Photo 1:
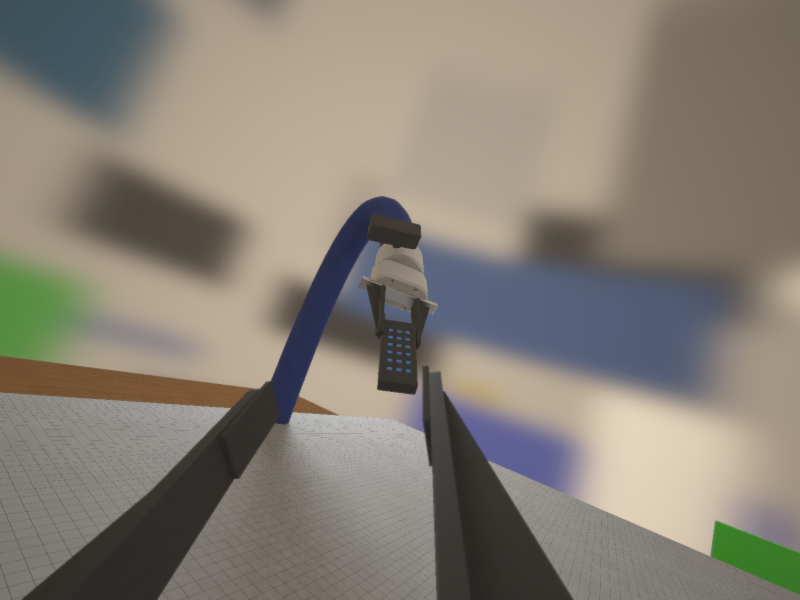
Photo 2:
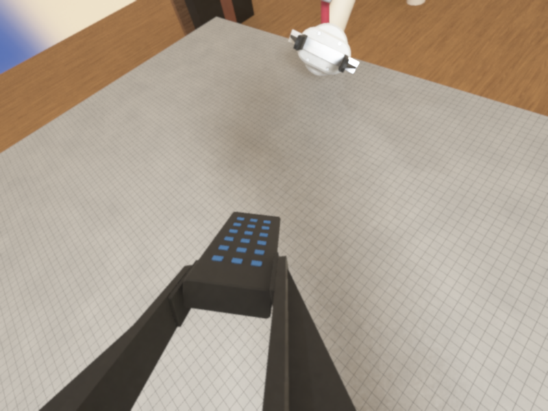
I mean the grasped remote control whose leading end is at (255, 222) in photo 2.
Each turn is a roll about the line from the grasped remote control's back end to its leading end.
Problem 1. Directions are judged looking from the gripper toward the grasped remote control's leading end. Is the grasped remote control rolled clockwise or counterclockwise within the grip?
Clockwise
